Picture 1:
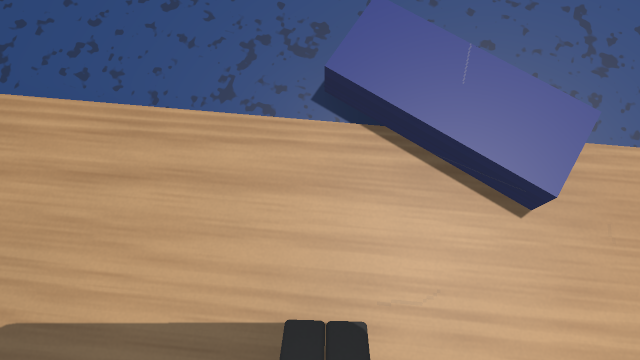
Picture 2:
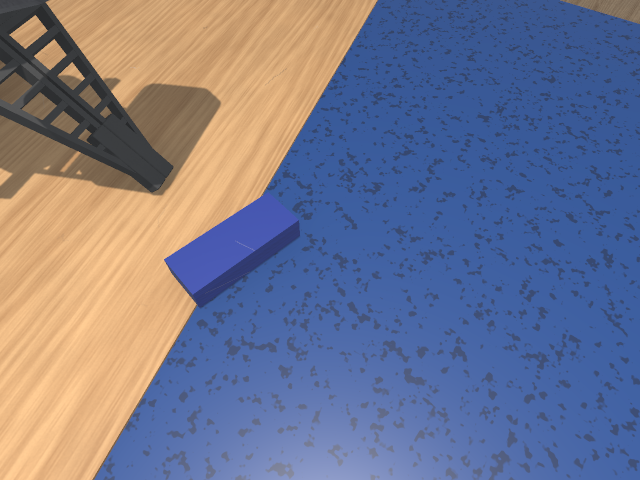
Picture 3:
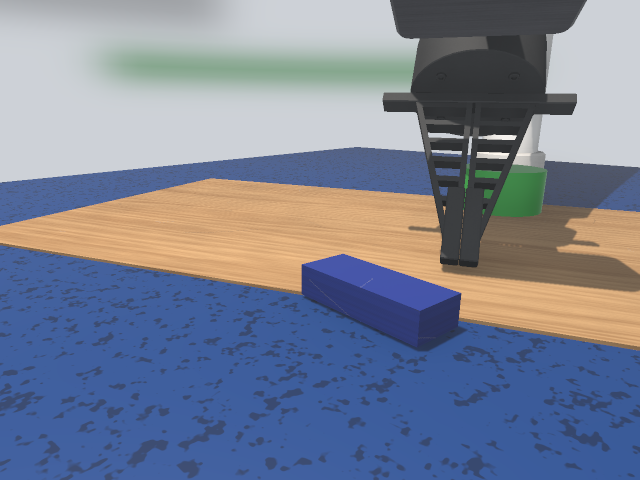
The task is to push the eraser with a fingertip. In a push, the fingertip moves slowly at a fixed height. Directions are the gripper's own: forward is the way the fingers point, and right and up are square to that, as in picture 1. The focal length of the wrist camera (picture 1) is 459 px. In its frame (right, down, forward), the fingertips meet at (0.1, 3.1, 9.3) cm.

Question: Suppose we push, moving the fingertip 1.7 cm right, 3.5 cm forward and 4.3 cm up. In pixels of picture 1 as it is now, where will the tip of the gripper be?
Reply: (403, 88)

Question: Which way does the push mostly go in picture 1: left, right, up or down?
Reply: up

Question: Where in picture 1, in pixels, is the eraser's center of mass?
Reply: (452, 100)

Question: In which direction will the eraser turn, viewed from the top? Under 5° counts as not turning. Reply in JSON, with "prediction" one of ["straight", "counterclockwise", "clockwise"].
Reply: {"prediction": "clockwise"}

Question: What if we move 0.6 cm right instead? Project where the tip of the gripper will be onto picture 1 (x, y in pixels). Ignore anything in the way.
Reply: (352, 335)

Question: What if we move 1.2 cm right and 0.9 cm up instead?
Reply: (389, 300)
